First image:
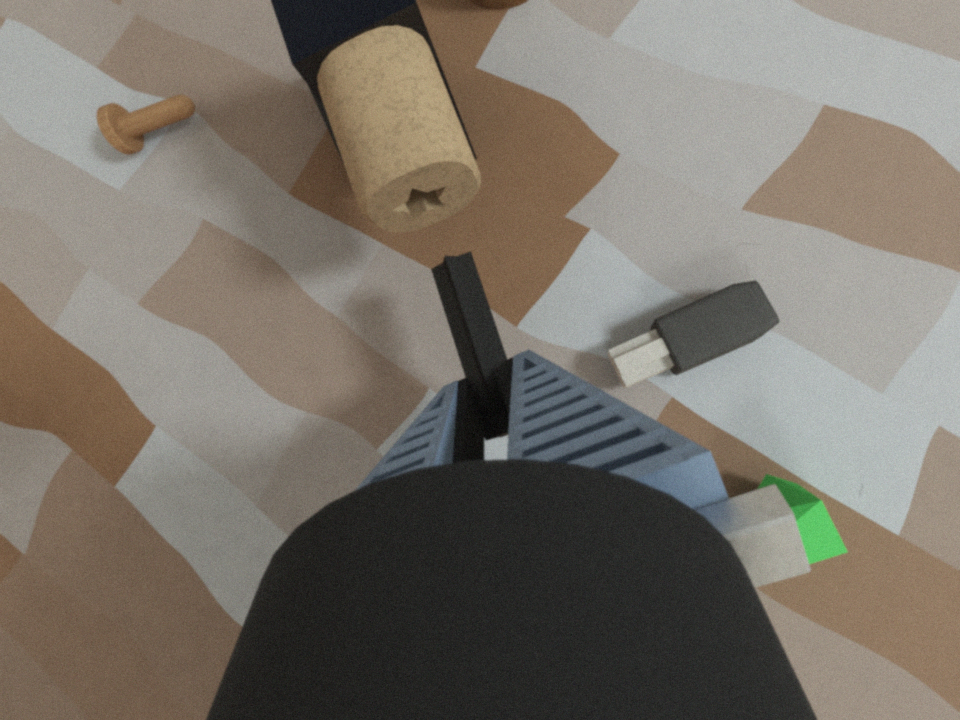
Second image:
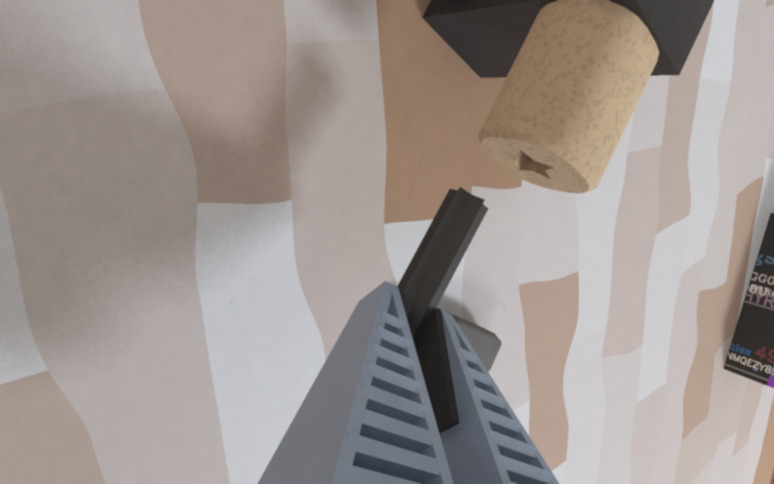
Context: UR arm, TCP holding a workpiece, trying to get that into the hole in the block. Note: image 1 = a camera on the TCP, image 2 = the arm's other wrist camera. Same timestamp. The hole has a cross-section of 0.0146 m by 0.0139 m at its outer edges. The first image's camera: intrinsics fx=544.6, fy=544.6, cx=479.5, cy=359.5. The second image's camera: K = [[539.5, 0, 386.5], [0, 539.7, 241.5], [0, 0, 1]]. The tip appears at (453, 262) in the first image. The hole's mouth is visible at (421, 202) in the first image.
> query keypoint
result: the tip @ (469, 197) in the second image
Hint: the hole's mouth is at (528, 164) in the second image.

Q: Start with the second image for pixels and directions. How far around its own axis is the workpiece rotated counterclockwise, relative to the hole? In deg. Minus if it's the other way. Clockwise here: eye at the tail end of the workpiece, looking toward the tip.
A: +7
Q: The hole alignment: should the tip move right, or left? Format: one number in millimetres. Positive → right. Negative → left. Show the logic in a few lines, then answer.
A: Tip at (469, 197), hole at (528, 164)
Gap along the axis ≈ 11.4 mm
Pushed straight in, it lands at (488, 159)
Its miss has a component of 38.1 px left
Scale that way ≈ 3.95 px/mm
Offset = 38.1 / 3.95 = 9.6 mm
=> +9.6
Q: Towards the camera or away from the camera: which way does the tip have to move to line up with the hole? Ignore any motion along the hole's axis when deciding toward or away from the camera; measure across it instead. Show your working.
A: The second image: tip at (469, 197), hole at (528, 164)
The first image: tip at (453, 262), hole at (421, 202)
Let g be the gap along the axis, d the offset away from the second image's camera, and s the offset to the right in the second image
s ≈ -9.7 mm
In the second image it looks 13.8 mm out along the axis: 0.95 g + 0.31 d + 0.01 s = 13.8
In the first image it looks 2.3 mm across the axis (right is positive): 0.81 d + 0.59 s = 2.3
Solving: g = 11.4 mm, d = 9.9 mm
=> towards
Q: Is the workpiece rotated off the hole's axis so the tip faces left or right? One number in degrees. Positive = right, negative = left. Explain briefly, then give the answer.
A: Tip at (469, 197)
30 mm back along its center line: (416, 297)
If it were straight, that would be at (419, 299)
The difference has a component of 3.4 px left
At about 3.87 px/mm, that's 3.4 / 3.87 = 0.9 mm
Its tail end leans asin(0.9 / 30) = 2° that way, so its tip points right
=> +2
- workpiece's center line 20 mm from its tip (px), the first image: (476, 332)
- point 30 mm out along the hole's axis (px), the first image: (463, 314)
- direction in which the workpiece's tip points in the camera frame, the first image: [-0.30, -0.93, 0.21]
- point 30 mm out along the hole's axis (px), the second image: (475, 273)
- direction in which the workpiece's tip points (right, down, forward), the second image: [0.48, -0.87, 0.10]
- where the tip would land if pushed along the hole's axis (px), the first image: (439, 224)
